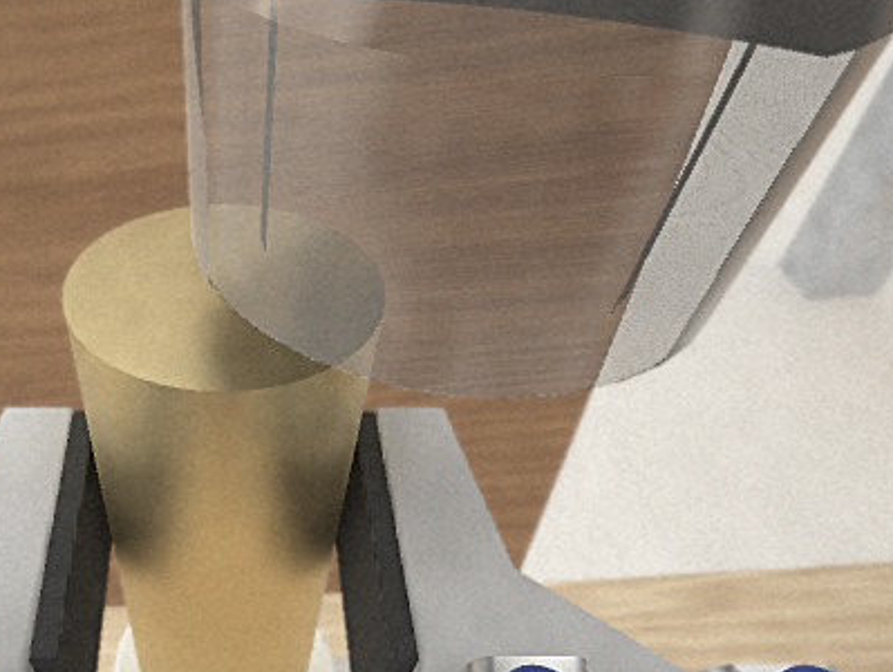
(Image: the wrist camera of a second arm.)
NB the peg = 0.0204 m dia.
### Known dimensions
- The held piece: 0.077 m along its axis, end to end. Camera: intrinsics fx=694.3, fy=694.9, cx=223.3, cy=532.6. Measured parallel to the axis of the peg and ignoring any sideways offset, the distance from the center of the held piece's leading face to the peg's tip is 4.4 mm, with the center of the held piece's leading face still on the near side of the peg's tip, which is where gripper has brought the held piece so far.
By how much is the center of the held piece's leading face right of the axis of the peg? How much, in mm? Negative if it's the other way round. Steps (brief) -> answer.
Leading end at [442, 233], peg at [223, 284]
Gap along the axis ≈ 4.4 mm
Pushed straight on, it lands at [424, 301]
Its miss has a component of 201.3 px right
Scale that way ≈ 16.05 px/mm
Offset = 201.3 / 16.05 = 12.5 mm
So: 12.5

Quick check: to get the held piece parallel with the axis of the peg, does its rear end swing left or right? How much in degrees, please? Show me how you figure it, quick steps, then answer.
Leading end at [442, 233]
10 mm back along its center line: [497, 23]
If it were straight, that would be at [497, 23]
The difference has a component of 0.0 px right
At about 22.59 px/mm, that's 0.0 / 22.59 = 0.0 mm
Its rear end leans asin(0.0 / 10) = 0° that way
So: 0°

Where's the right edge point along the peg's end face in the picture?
[385, 299]

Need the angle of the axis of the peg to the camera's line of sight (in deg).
57°

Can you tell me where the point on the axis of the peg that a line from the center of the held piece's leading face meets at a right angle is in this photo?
[223, 217]

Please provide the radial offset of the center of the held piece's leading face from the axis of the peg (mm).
12.5 mm
